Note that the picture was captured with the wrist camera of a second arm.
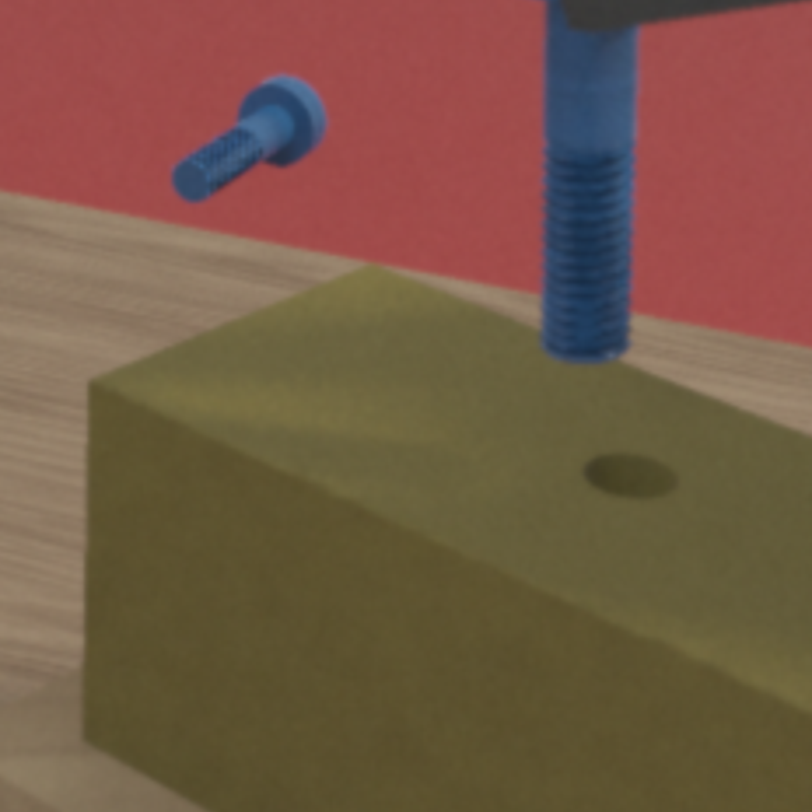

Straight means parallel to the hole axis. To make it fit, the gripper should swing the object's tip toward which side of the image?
Left
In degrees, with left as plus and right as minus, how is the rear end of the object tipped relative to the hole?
+6°
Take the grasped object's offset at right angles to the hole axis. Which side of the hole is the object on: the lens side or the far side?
the lens side
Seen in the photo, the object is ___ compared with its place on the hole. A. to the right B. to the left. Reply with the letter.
B
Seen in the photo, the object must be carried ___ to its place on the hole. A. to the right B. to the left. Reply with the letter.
A
